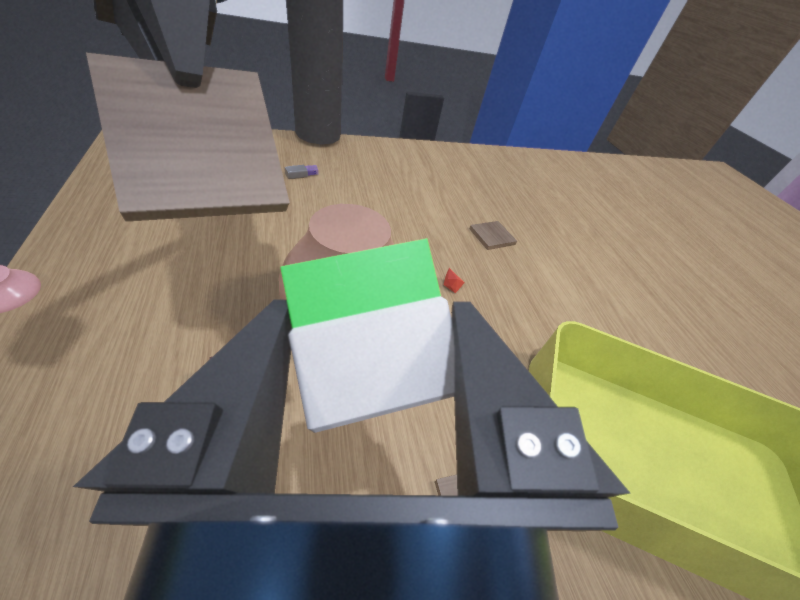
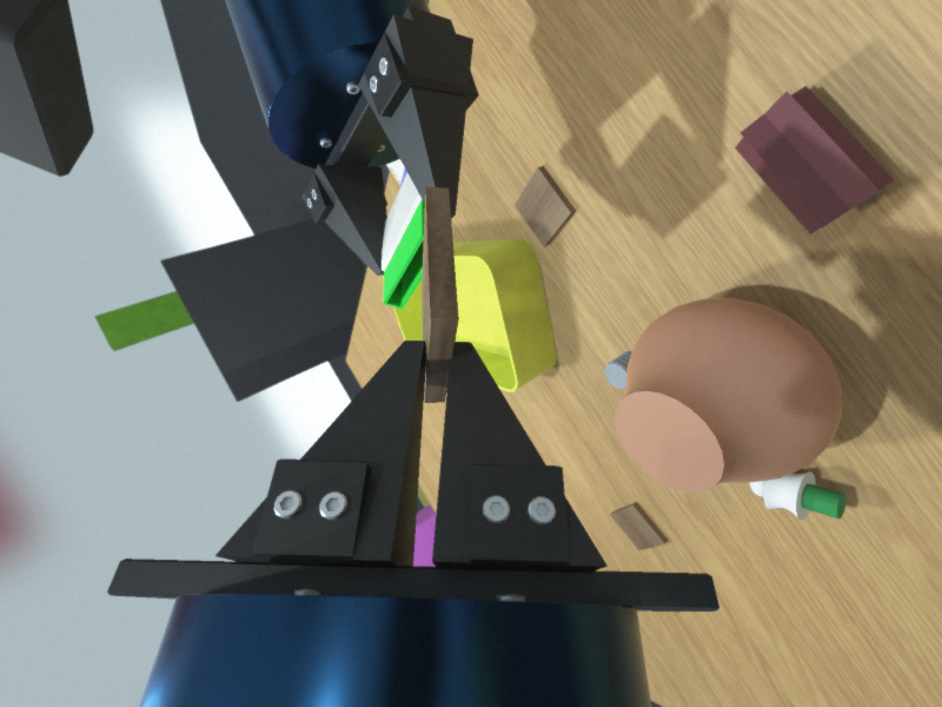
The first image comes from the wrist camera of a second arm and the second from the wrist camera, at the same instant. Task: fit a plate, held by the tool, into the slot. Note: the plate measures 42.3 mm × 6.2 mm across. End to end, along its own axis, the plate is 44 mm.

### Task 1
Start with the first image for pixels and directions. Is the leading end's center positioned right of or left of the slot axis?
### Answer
left

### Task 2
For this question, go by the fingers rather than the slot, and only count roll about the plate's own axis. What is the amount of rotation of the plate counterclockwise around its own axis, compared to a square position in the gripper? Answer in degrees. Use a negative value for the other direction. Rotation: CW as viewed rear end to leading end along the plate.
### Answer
-7

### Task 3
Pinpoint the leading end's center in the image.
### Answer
(213, 212)

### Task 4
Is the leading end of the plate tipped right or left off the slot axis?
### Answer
right

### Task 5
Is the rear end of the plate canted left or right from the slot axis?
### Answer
left

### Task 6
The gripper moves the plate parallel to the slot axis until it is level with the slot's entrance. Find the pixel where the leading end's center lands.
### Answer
(225, 275)

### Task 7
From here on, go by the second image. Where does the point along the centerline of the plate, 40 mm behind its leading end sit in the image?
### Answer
(438, 354)

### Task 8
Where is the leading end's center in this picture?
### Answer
(433, 245)

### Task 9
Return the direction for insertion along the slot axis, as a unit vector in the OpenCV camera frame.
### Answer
[-0.07, -0.87, 0.48]

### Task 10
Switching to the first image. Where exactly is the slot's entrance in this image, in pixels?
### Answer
(356, 255)

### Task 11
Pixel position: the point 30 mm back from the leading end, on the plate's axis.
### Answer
(191, 115)

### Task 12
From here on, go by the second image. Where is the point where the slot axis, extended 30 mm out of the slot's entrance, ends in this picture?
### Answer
(410, 338)

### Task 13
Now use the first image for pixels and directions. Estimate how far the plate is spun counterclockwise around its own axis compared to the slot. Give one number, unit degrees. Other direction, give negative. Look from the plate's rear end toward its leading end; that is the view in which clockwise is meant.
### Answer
21

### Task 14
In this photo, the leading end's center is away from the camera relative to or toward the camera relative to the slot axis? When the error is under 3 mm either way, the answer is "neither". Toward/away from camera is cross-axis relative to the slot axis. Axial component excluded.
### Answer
neither

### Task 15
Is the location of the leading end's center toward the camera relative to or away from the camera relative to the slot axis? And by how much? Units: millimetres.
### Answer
toward, 2 mm

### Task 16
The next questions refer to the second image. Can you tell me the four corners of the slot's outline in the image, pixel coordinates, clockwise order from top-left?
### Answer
(423, 238), (440, 244), (400, 306), (386, 303)

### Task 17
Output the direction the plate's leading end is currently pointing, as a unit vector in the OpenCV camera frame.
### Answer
[-0.08, -0.86, 0.51]

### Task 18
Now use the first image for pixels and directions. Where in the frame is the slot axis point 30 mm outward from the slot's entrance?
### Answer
(336, 166)

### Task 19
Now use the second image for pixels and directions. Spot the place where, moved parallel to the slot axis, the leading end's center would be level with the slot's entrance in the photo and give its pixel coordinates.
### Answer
(432, 203)

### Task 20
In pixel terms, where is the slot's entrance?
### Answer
(411, 276)

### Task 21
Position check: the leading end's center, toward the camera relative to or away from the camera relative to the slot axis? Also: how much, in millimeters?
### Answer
toward, 37 mm

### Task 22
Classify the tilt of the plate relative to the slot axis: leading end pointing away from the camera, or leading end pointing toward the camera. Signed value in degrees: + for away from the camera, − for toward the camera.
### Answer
2
